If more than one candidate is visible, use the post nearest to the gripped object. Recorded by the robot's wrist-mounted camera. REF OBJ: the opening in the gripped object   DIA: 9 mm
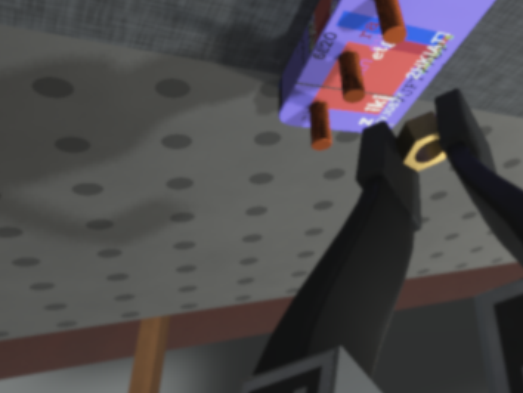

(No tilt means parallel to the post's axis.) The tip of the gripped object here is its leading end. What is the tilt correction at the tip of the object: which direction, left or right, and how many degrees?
Right, 14°

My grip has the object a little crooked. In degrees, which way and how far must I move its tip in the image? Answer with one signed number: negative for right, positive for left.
-14°

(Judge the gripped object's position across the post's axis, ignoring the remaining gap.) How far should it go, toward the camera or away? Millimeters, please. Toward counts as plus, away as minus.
+3.7 mm
